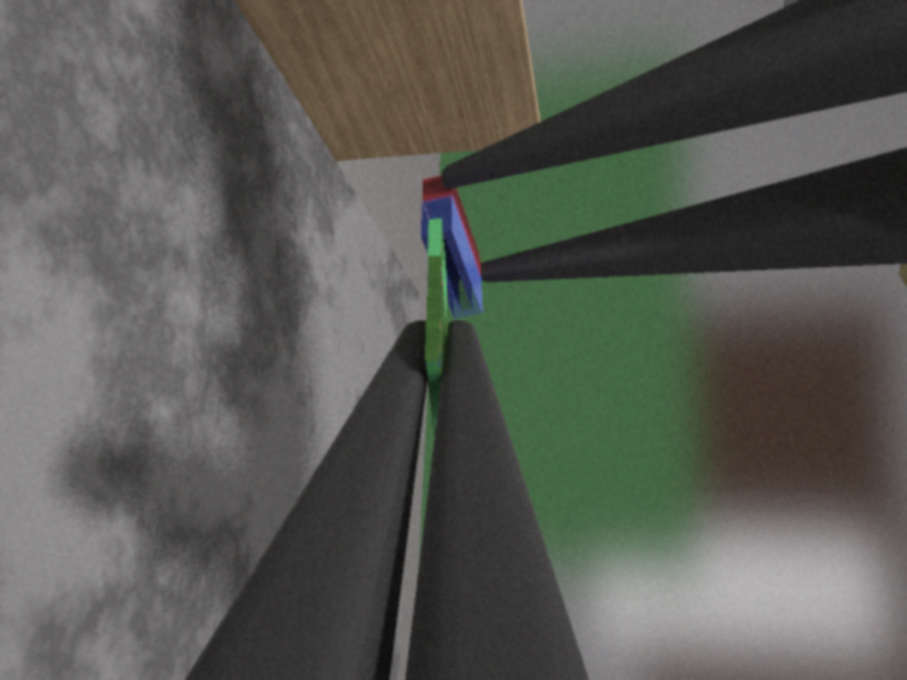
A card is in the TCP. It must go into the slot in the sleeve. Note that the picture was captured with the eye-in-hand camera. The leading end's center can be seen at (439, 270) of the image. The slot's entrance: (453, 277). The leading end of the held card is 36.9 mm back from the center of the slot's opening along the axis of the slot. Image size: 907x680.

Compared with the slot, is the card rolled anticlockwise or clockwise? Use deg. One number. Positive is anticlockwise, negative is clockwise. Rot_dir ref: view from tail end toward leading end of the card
-13
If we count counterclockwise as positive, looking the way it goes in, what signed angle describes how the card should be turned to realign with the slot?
13°
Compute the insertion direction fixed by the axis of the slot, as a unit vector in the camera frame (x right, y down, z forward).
[-0.01, -0.75, 0.66]
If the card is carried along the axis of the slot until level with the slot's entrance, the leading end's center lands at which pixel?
(440, 153)
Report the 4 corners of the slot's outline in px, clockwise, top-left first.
(431, 242), (445, 239), (472, 309), (459, 311)
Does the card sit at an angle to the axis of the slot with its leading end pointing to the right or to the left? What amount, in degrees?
0°
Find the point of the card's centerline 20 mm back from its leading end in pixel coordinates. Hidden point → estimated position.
(438, 352)
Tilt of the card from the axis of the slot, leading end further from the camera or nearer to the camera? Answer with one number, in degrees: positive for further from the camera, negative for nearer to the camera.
0
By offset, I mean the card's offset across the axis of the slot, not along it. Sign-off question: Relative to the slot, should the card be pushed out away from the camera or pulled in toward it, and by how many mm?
Out away from the camera, 37 mm
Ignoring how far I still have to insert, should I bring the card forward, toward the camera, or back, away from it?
I should bring it back.
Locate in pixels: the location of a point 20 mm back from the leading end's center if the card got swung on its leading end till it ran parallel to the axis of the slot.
(438, 352)
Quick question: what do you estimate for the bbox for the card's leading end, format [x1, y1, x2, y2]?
[429, 218, 448, 315]
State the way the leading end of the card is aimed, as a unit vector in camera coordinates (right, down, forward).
[0.00, -0.74, 0.67]
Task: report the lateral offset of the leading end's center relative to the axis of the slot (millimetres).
37
